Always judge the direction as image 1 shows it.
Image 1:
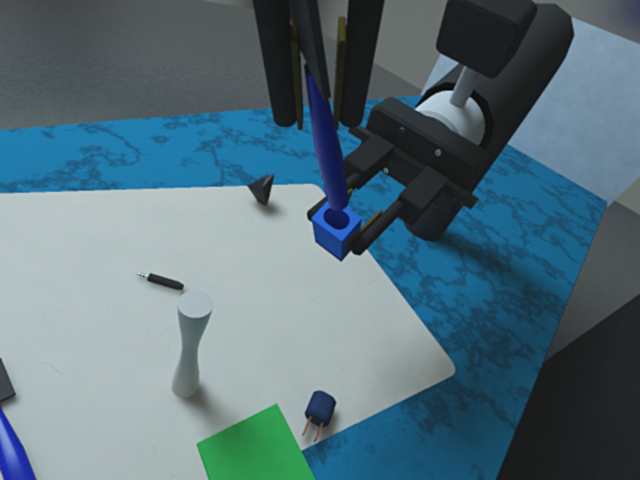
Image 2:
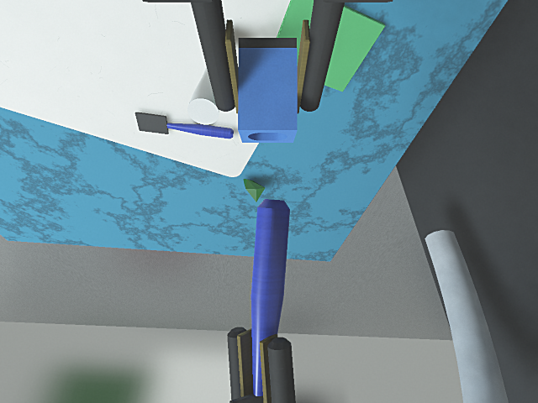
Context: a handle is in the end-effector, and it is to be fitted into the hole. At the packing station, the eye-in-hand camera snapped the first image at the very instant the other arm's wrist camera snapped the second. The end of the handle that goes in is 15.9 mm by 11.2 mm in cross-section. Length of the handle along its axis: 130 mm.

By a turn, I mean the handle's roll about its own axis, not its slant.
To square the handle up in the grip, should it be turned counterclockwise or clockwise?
clockwise
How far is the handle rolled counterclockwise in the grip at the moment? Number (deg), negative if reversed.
19
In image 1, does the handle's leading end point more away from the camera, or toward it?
away
